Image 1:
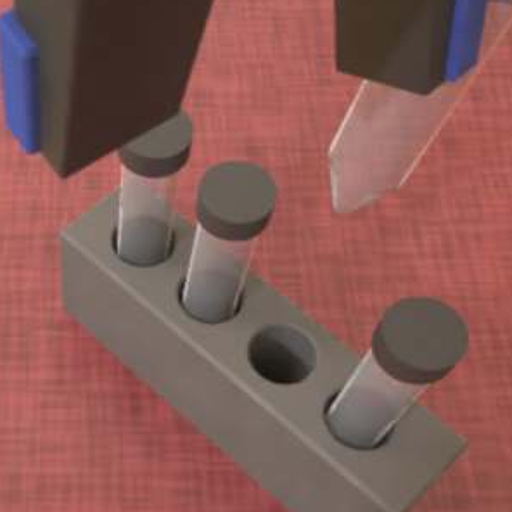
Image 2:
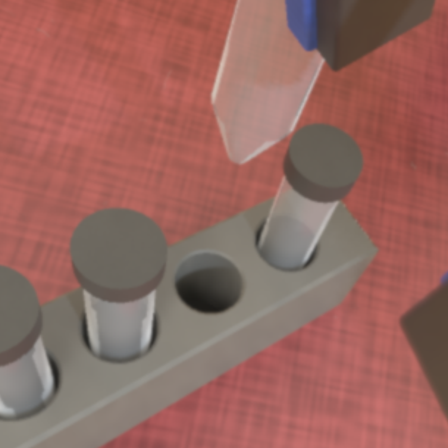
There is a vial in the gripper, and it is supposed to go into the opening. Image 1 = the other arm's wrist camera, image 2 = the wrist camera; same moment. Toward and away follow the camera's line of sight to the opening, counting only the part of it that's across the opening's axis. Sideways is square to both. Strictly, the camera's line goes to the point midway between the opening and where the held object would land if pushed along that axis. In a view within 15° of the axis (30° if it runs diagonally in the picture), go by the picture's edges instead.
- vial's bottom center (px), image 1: x=342, y=205
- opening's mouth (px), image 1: x=283, y=353
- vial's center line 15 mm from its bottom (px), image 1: x=372, y=155
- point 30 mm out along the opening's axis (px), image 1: x=313, y=289
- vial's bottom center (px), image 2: x=237, y=155
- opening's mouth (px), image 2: x=209, y=281
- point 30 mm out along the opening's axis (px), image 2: x=224, y=224
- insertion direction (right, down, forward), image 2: [-0.30, 0.40, 0.87]
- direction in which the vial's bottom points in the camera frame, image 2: [-0.36, 0.43, 0.83]
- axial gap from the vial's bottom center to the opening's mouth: 57.5 mm
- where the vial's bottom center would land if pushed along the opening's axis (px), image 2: x=204, y=284
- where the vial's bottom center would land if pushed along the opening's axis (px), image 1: x=277, y=349
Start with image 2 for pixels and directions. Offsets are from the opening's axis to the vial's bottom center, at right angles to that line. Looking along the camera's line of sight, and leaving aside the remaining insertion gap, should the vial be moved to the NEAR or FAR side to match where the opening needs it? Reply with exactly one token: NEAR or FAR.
FAR
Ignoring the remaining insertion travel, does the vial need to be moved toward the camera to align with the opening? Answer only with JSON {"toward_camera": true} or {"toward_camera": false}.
{"toward_camera": false}
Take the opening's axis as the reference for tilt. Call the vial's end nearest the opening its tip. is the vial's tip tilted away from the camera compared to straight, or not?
no
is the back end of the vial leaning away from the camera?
yes
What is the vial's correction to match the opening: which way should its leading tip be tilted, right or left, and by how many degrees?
Right, 3 degrees
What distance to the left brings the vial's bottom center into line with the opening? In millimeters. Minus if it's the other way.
-1.1
